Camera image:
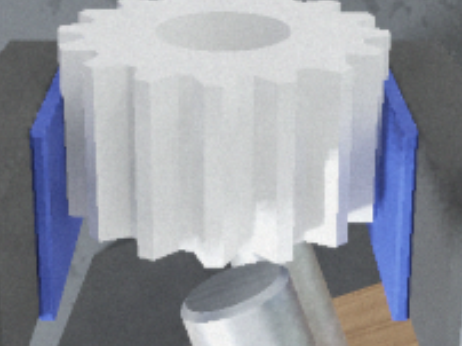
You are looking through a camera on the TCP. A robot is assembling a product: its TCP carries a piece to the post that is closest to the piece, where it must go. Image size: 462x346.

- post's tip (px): [232, 285]
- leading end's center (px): [223, 188]
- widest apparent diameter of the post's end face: 101 px
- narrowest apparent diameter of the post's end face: 36 px
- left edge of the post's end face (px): [185, 304]
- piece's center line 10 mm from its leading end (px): [223, 98]
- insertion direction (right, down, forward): [0.35, 0.93, 0.13]
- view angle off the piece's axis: 65°
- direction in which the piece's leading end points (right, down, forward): [0.00, 0.96, 0.28]
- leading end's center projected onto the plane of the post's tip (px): [253, 267]

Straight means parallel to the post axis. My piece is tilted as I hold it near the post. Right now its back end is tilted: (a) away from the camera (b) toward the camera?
b

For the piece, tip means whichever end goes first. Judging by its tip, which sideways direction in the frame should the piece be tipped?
Right

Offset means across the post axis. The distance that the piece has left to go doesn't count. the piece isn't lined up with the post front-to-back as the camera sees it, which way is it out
back, away from the camera
